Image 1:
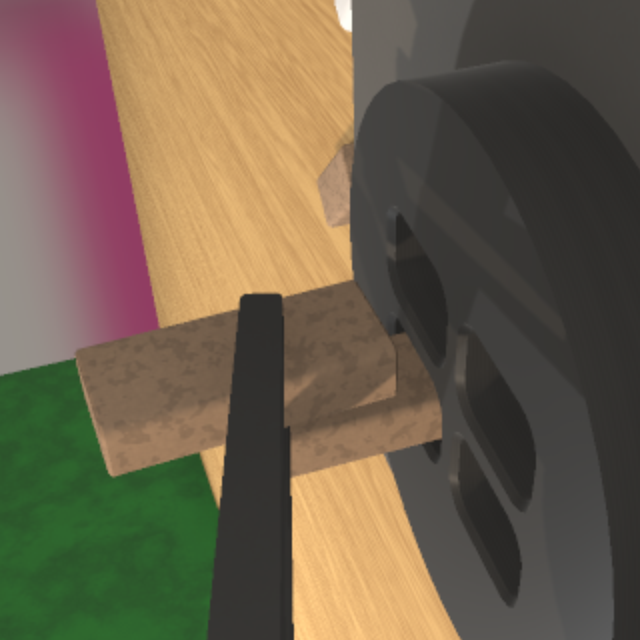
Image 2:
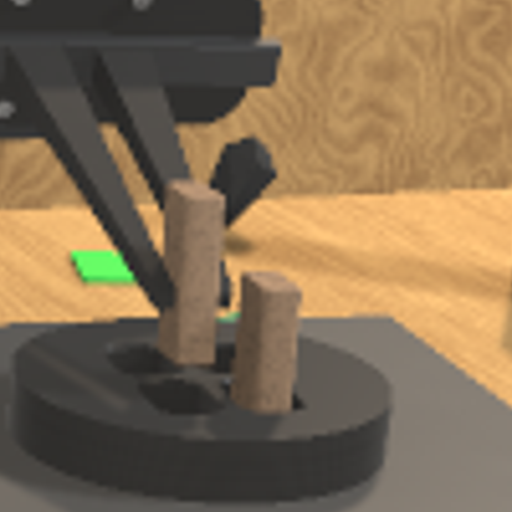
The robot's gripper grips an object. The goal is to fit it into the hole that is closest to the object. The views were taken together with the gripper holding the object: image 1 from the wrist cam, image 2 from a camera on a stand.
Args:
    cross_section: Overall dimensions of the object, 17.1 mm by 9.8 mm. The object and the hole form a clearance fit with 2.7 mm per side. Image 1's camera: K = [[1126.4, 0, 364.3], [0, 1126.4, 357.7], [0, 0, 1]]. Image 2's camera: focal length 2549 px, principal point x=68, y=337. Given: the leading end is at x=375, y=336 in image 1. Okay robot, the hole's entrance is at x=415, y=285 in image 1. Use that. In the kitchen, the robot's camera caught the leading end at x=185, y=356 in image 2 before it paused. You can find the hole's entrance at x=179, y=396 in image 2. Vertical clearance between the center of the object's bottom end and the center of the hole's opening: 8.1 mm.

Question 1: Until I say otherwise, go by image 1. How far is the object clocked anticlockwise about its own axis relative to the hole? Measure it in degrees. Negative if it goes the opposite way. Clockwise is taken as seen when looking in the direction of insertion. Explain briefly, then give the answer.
Across its leading end, its midline runs from x=354, y=301 to x=397, y=373
Matched to the hole, that would run from x=354, y=302 to x=397, y=372
So it's rolled about 1° clockwise
So: -1
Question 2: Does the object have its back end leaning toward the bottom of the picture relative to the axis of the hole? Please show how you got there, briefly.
Leading end at x=375, y=336
30 mm back along its center line: x=169, y=392
If it were straight, that would be at x=167, y=385
The difference has a component of 6.3 px toward the bottom of the picture
At about 7.39 px/mm, that's 6.3 / 7.39 = 0.9 mm
Its back end leans asin(0.9 / 30) = 2° that way, so its leading end points toward the top of the picture
So: Yes
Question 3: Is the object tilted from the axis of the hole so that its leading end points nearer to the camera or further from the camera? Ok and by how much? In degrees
3° further
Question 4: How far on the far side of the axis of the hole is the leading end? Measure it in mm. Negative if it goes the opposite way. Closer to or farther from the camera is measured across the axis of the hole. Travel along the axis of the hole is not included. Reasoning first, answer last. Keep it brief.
Image 1: leading end at x=375, y=336, hole at x=415, y=285
Image 2: leading end at x=185, y=356, hole at x=179, y=396
Let g be the gap along the axis, d the offset away from image 1's camera, and s the offset downward in image 1
s ≈ 5.8 mm
In image 1 it looks 7.1 mm out along the axis: 0.96 g + 0.28 d - 0.01 s = 7.1
In image 2 it looks 0.6 mm across the axis (right is positive): 0.89 d + 0.45 s = 0.6
Solving: g = 8.1 mm, d = -2.3 mm
So: -2.3
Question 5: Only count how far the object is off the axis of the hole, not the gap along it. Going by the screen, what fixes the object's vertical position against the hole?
Bring it higher
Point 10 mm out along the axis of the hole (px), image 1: x=349, y=300
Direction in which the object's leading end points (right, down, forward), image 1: [0.93, -0.26, 0.27]
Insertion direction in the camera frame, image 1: [0.95, -0.23, 0.23]
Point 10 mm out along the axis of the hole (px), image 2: x=183, y=356
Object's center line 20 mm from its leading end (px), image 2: x=190, y=275
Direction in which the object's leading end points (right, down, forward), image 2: [-0.04, 0.97, 0.26]
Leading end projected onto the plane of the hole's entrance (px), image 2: x=182, y=388
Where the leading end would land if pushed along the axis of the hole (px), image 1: x=428, y=323
